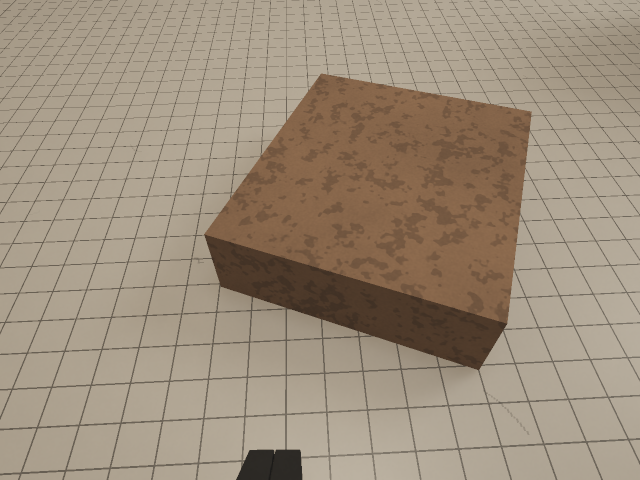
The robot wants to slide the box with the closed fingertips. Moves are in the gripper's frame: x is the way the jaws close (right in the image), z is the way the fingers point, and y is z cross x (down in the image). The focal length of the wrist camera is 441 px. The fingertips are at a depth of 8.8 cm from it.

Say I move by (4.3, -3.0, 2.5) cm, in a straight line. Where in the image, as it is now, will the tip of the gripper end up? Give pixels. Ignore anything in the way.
(454, 295)

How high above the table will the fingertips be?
1.7 cm

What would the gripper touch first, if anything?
The box
